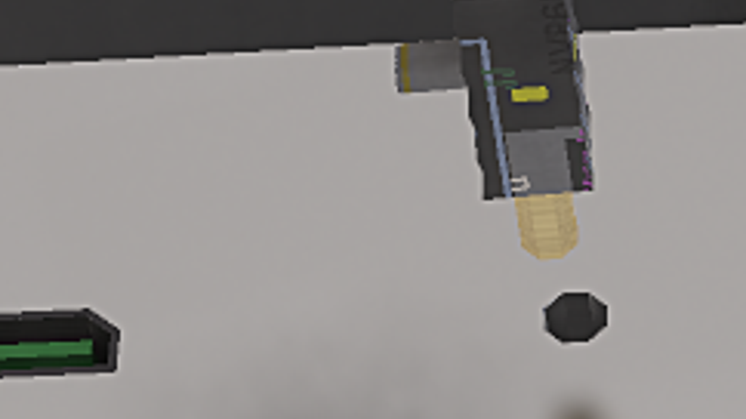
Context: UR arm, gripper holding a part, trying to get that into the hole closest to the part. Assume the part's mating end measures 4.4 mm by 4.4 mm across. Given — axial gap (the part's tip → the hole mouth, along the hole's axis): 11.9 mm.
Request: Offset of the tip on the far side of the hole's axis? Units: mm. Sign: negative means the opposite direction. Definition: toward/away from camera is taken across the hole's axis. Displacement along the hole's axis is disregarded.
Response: -1
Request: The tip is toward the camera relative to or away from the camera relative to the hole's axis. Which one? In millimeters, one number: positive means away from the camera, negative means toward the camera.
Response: -1
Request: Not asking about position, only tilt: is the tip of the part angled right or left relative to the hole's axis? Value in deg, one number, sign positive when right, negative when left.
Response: 0
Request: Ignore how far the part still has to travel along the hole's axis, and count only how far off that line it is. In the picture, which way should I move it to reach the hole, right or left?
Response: right
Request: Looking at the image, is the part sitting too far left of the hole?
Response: Yes
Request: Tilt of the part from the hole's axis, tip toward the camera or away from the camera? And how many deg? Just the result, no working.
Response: 0°
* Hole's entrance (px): (575, 316)
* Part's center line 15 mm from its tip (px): (530, 111)
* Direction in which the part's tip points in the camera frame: [0.12, 0.71, 0.70]
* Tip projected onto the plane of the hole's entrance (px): (564, 333)
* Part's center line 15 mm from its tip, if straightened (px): (530, 111)
